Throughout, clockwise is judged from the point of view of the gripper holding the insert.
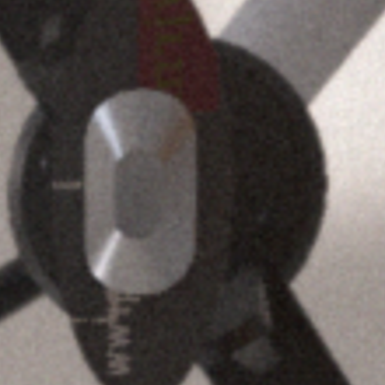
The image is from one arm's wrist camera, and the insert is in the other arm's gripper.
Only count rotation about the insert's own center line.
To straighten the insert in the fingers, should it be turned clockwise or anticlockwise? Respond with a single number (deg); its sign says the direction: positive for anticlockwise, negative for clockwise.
-31
